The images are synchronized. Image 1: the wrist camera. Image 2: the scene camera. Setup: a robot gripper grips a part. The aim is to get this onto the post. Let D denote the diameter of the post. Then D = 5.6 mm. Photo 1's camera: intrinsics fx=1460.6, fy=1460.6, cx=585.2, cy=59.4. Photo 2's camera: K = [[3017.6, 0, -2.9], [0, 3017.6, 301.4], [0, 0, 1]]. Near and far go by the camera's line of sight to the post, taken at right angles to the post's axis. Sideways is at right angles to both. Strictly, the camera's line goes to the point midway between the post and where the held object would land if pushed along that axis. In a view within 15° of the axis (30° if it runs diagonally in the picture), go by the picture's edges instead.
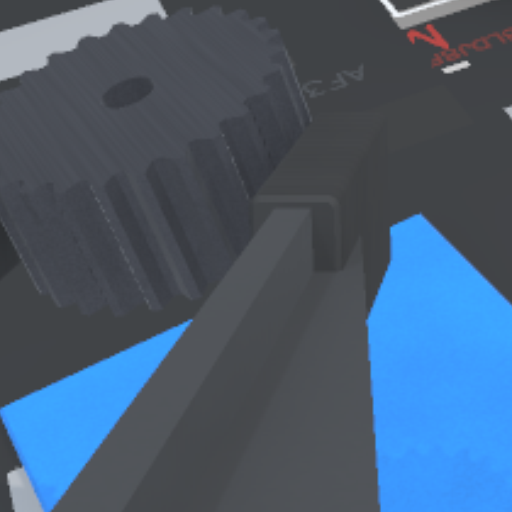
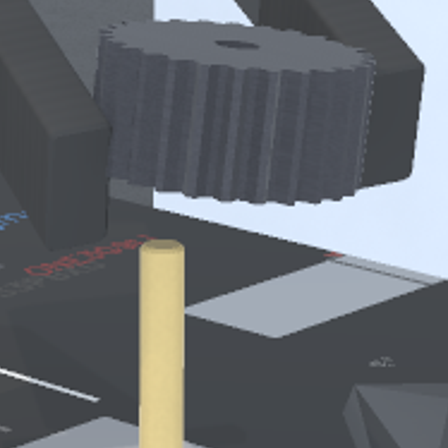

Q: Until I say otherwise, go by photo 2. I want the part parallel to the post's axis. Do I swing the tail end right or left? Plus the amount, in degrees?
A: left, 6 degrees
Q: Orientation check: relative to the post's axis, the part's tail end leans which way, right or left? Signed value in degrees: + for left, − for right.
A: -6
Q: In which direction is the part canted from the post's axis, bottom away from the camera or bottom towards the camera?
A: towards
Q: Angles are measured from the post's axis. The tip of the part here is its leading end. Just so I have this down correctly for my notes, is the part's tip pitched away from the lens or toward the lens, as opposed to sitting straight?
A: Toward
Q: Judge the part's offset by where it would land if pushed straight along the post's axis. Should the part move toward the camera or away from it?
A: toward
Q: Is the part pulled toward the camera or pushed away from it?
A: pushed
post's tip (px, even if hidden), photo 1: (269, 257)
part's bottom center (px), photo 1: (180, 209)
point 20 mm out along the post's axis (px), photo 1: (230, 115)
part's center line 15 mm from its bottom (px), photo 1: (132, 101)
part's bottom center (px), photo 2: (222, 172)
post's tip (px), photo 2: (162, 244)
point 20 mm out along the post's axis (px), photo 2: (163, 87)
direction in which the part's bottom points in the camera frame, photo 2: [-0.09, 0.96, 0.25]
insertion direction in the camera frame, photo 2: [0.01, 0.96, 0.30]
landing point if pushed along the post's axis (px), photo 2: (221, 236)
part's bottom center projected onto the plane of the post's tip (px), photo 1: (198, 266)
